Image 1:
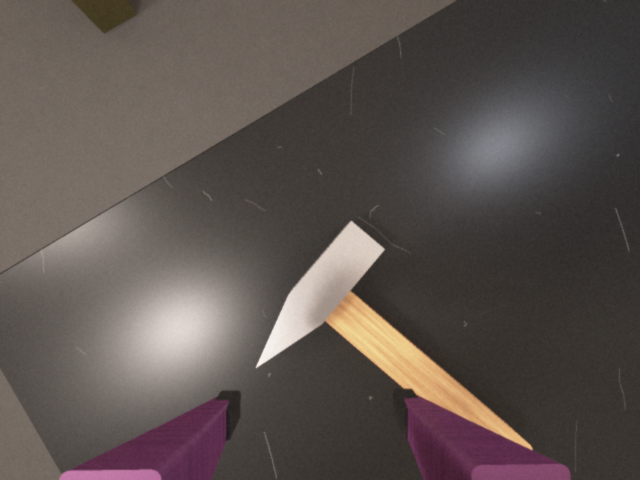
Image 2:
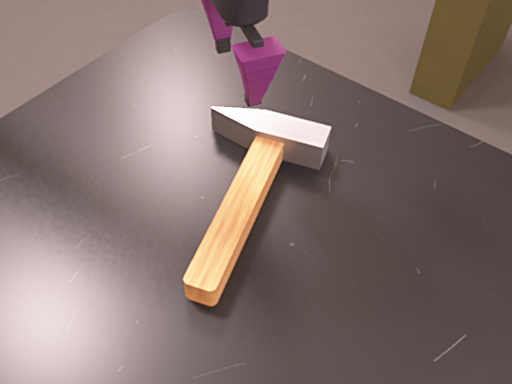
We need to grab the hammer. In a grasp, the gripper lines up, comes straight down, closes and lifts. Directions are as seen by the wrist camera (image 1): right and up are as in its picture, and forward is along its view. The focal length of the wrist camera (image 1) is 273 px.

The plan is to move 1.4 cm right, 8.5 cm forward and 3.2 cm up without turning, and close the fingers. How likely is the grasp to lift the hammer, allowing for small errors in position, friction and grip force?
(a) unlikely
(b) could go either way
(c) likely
b

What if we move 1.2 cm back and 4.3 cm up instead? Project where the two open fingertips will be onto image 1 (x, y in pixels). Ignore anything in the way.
[232, 310] and [400, 309]

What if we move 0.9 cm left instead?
[221, 404] and [373, 402]

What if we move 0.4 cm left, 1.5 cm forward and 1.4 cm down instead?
[242, 413] and [376, 411]

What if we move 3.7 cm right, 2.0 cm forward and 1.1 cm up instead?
[325, 358] and [454, 357]
